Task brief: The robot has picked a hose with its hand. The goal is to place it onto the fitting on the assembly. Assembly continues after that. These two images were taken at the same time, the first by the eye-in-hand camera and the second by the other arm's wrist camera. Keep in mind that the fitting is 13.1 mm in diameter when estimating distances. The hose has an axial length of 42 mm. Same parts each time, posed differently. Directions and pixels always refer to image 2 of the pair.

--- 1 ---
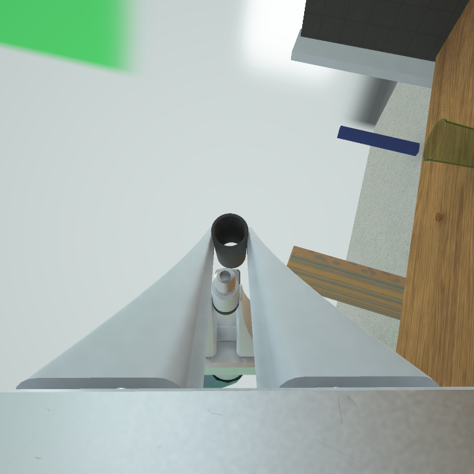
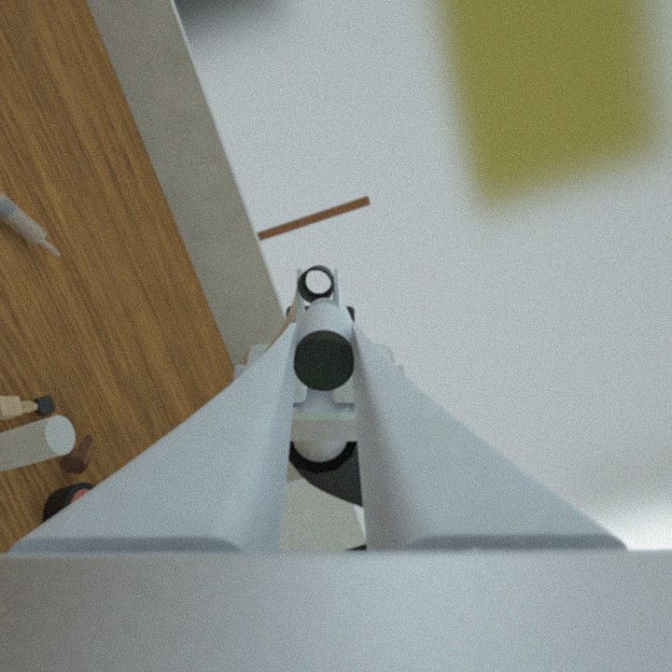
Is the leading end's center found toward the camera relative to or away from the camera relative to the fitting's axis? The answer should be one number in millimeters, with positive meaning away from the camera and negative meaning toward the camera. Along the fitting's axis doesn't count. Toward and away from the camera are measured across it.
-3
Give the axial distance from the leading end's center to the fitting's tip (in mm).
22 mm

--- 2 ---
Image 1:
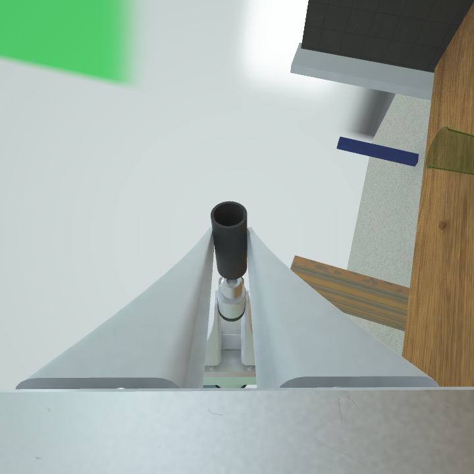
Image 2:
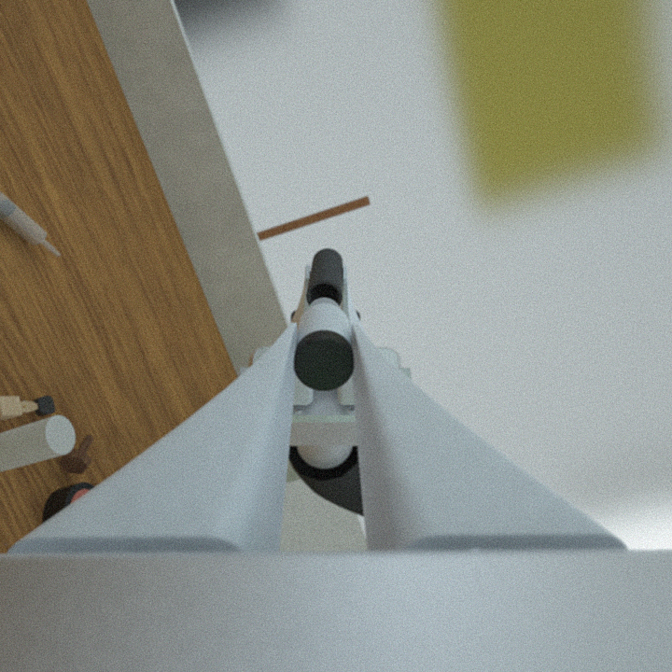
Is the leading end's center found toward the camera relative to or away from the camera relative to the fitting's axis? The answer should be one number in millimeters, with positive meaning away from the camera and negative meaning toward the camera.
2
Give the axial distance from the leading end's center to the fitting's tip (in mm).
21 mm

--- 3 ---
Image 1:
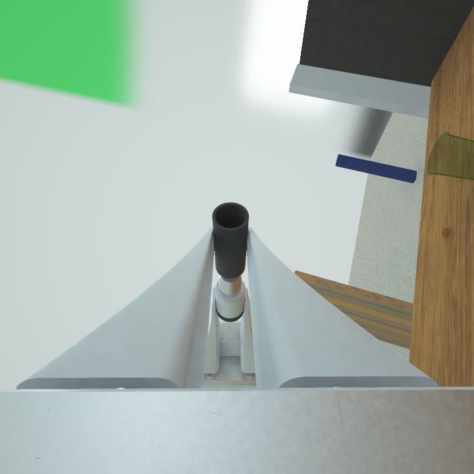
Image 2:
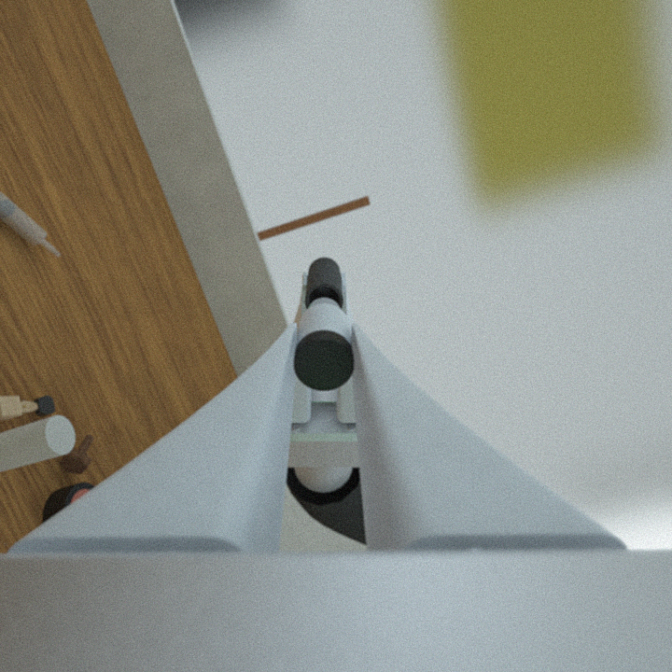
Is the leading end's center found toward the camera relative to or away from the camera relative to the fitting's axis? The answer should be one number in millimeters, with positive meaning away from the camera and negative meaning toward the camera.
0
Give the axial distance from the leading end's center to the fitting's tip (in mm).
9 mm
